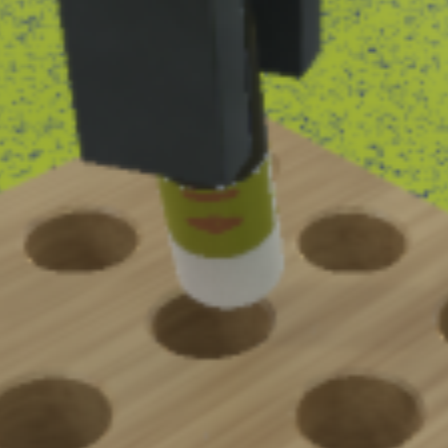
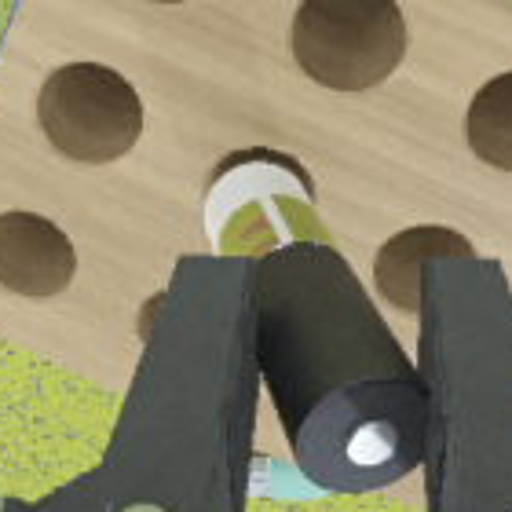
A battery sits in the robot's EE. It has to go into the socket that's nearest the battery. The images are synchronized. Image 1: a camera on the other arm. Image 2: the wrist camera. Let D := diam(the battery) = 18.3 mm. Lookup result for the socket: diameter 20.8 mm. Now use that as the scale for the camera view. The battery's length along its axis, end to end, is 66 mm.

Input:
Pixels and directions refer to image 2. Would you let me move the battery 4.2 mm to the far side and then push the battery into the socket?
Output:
Not yet. Swing the battery's back end 16.0° left and 5.5° to the far side, pivoting on its tip. Then make that move, and guide it straight in.

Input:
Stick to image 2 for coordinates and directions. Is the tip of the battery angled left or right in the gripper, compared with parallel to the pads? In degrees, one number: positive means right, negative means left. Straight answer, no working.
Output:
-16.7
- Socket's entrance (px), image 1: (211, 319)
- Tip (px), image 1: (230, 266)
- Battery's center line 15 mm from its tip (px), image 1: (220, 208)
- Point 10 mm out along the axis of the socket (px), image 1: (208, 272)
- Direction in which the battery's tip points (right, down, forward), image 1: [-0.04, 0.53, 0.85]
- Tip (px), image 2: (255, 209)
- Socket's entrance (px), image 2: (260, 198)
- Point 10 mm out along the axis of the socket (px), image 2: (256, 224)
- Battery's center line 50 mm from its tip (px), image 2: (334, 370)
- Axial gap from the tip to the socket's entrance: 12.1 mm
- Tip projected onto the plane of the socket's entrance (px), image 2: (260, 178)
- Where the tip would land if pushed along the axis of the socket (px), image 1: (233, 323)

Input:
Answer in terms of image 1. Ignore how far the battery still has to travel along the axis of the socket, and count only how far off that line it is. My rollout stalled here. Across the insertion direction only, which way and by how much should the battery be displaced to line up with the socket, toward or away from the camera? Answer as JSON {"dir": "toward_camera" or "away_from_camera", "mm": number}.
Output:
{"dir": "away_from_camera", "mm": 1.7}

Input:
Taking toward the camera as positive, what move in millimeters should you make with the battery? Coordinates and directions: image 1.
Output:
-1.7 mm
